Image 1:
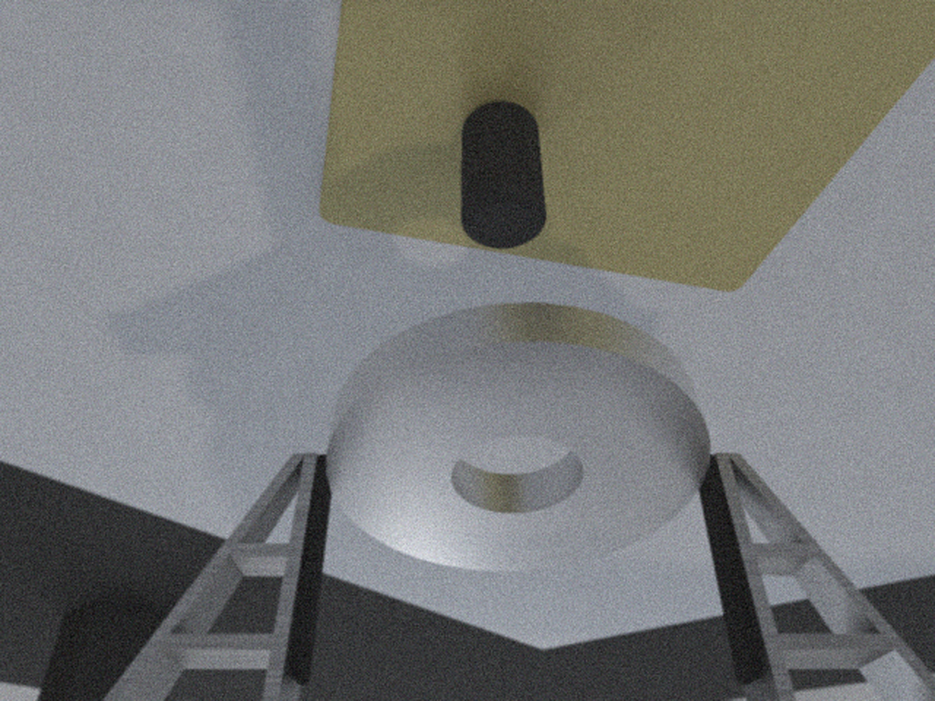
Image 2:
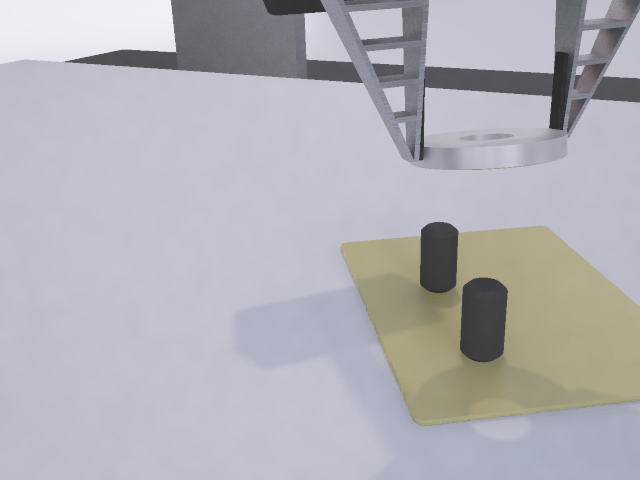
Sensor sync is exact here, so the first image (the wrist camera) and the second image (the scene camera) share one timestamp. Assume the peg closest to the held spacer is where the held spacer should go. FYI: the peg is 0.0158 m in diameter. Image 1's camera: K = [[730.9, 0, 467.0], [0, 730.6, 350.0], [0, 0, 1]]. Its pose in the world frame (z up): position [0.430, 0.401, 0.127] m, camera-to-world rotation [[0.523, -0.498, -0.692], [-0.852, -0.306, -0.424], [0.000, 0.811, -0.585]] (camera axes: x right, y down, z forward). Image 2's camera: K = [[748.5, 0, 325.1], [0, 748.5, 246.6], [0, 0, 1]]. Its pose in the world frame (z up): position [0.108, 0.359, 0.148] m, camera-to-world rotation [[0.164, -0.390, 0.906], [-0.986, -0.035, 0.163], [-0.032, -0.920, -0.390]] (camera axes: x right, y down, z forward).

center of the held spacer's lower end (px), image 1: (514, 437)
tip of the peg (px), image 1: (503, 226)
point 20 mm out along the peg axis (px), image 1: (507, 312)
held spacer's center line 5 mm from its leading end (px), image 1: (516, 465)
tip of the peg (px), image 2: (485, 284)
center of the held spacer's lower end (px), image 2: (486, 157)
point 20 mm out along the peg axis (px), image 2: (488, 232)
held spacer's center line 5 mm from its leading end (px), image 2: (486, 142)
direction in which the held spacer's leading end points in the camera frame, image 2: [0.08, 0.97, 0.24]
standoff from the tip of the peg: 45.5 mm
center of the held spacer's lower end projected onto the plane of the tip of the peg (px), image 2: (480, 280)
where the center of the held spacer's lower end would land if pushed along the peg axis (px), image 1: (504, 213)
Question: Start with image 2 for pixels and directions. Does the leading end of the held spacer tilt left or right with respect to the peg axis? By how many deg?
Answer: right, 5°
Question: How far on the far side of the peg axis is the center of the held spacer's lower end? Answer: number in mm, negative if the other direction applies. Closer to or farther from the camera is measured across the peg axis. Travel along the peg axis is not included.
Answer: 2.7
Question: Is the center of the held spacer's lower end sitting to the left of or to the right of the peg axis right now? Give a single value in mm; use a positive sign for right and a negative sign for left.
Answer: -1.8
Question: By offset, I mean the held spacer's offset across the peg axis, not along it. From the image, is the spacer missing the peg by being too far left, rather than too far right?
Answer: Yes
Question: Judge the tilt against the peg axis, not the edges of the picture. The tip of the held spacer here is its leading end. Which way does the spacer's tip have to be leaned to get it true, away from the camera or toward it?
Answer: Away
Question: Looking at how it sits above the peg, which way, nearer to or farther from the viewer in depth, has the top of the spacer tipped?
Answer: Away from the viewer
